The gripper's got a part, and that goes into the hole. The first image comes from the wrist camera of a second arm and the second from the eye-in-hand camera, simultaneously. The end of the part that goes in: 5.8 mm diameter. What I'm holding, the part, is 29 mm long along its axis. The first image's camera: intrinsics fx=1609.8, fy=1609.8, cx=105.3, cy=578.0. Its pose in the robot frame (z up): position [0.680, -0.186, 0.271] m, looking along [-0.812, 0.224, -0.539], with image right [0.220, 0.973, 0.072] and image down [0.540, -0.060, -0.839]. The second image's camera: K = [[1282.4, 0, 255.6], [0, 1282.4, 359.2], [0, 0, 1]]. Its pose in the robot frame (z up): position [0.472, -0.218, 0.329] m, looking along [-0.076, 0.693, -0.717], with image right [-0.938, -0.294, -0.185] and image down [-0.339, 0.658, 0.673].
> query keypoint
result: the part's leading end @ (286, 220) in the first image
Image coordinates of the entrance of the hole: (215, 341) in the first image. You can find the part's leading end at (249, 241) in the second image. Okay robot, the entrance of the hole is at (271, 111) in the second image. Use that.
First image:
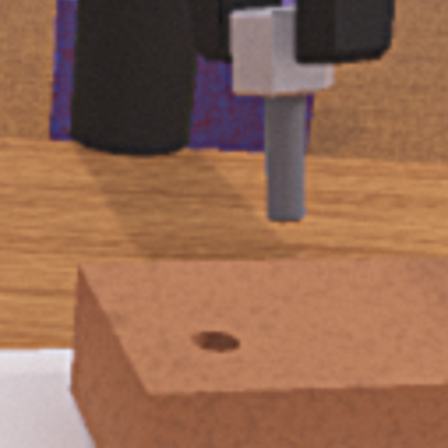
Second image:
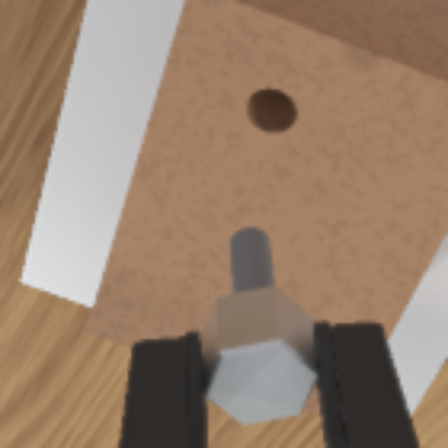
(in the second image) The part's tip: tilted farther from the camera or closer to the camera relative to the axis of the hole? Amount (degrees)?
farther, 4°
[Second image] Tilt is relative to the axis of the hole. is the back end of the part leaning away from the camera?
no
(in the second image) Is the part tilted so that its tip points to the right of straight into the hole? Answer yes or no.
no
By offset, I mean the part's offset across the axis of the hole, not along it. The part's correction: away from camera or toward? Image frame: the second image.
Toward the camera.
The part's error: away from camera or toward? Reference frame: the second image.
Away from the camera.
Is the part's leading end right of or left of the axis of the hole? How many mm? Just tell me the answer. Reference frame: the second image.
right, 3 mm
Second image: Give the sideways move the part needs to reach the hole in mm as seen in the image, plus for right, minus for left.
-3 mm
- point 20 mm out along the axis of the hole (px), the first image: (230, 213)
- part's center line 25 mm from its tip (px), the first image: (282, 41)
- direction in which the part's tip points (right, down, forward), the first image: [0.06, 0.93, 0.36]
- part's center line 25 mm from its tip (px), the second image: (259, 361)
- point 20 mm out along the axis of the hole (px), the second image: (245, 191)
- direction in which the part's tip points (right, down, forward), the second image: [-0.05, -0.67, 0.74]
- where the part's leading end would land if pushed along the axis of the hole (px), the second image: (271, 170)
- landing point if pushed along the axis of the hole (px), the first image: (271, 330)
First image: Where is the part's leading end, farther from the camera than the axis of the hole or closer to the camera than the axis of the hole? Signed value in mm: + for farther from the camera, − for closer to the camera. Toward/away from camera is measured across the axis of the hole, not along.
+6
